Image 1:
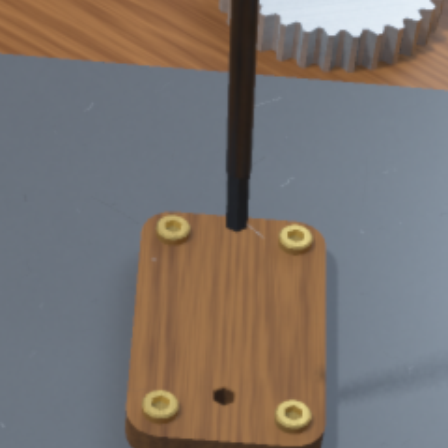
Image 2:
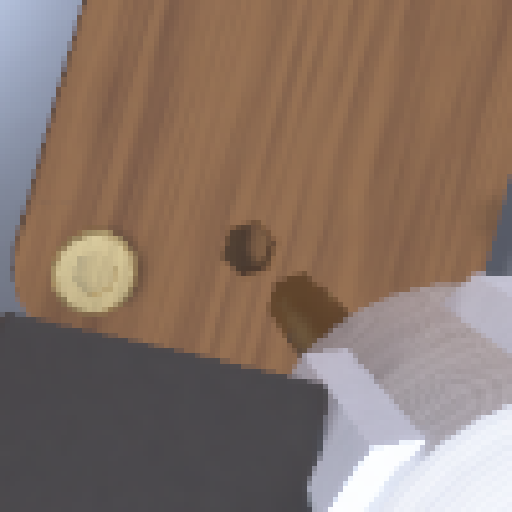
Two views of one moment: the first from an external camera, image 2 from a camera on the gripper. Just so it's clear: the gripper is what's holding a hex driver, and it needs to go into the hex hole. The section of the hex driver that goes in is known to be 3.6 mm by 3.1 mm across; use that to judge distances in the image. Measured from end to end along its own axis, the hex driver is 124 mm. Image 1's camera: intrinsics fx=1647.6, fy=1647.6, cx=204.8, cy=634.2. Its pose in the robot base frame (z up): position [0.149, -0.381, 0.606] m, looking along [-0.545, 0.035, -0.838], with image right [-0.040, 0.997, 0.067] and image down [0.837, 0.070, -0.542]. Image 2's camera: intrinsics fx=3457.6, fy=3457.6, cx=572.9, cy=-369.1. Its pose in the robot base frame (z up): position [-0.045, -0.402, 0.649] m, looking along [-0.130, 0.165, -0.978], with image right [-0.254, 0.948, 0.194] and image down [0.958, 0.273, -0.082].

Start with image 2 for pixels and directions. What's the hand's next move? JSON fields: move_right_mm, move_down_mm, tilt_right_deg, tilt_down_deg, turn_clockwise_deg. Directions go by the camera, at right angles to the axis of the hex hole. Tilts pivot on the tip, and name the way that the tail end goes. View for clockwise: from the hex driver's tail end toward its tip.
{"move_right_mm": 1.0, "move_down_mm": 0.4, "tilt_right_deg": 3, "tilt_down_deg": 2, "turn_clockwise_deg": 2}
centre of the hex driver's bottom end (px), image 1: (236, 224)
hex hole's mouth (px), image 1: (224, 395)
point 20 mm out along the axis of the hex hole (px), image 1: (234, 308)
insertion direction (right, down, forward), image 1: [-0.07, 0.54, 0.84]
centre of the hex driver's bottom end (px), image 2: (296, 301)
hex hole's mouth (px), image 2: (250, 249)
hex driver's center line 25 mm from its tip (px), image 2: (327, 338)
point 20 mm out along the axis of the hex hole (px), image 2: (281, 278)
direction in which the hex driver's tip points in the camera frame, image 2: [-0.14, 0.11, 0.98]
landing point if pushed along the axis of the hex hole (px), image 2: (236, 245)
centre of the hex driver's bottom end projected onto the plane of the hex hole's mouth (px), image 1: (217, 395)
